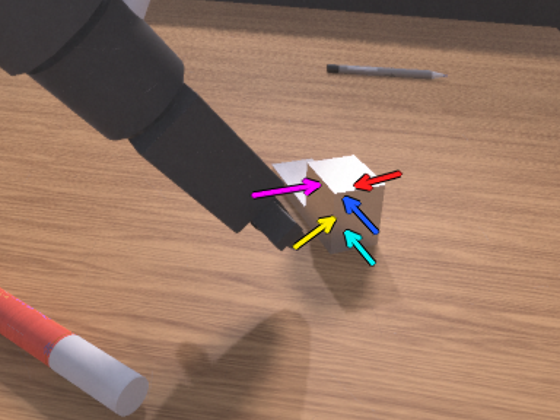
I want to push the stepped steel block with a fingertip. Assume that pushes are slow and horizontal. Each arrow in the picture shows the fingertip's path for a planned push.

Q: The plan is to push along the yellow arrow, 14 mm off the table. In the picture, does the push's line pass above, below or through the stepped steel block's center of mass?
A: Below it

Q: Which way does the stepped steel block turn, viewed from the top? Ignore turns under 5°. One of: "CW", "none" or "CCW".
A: CCW
